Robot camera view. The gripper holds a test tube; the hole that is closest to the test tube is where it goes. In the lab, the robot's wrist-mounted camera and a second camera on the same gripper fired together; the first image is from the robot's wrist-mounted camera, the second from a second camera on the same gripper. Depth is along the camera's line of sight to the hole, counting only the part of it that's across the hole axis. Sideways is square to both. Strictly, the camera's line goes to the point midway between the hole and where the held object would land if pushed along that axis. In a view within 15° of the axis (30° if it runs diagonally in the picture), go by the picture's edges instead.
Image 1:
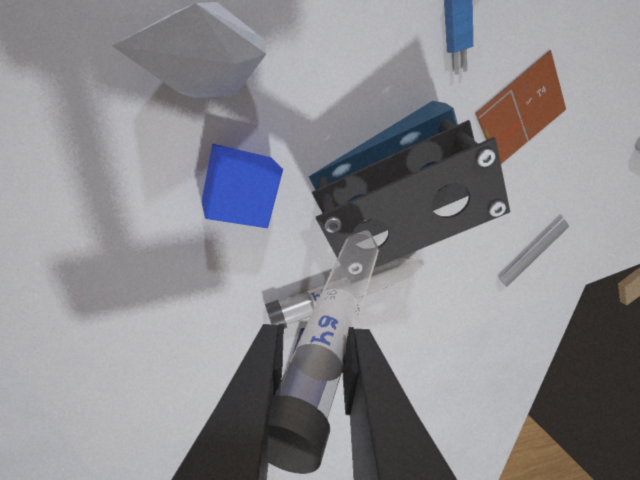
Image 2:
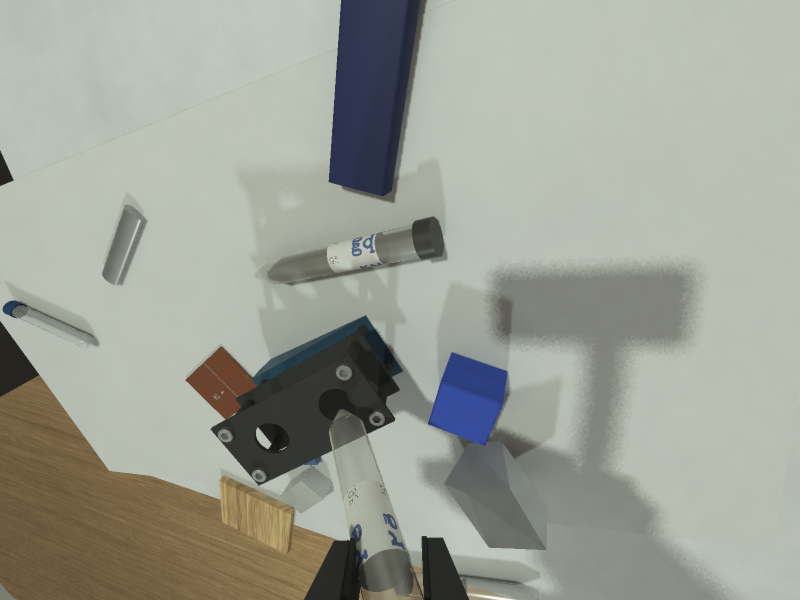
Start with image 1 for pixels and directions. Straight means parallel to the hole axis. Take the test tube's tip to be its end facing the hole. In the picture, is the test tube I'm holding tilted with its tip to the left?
No
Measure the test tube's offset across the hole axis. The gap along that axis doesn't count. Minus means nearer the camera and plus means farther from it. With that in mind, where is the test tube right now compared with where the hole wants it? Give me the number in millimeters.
-3.0 mm
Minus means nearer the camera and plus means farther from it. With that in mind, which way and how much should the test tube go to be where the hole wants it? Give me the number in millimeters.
+3.0 mm
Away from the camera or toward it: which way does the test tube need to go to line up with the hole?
away
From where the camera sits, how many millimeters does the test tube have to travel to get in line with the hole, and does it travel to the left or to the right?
1.4 mm, to the right
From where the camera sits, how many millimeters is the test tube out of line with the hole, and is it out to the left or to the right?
1.4 mm, to the left
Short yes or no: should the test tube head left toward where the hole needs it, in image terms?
No
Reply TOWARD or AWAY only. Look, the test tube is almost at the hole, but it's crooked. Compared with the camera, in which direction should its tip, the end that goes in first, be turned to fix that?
TOWARD
